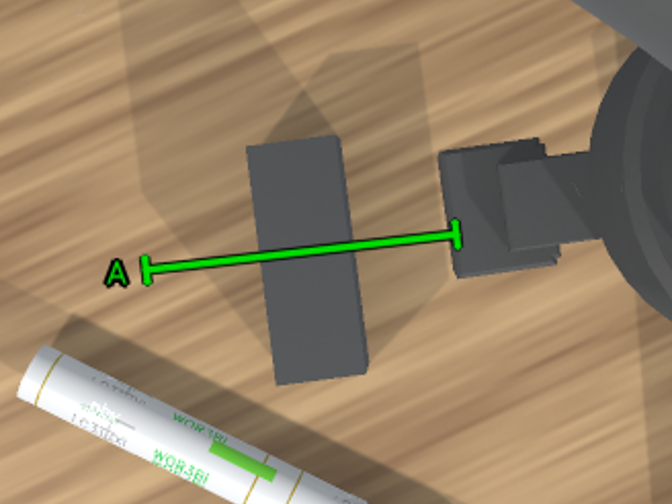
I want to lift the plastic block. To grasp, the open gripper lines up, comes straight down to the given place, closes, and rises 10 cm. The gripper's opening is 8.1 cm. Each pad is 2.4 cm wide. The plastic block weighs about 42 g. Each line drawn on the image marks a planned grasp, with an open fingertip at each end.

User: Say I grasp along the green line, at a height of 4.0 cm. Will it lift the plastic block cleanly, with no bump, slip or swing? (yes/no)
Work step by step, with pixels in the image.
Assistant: Open fingertips: [146, 270] and [456, 234]
Way in: clear.
Between the pads: nothing. They close 1.0 cm short of it.
Answer: no
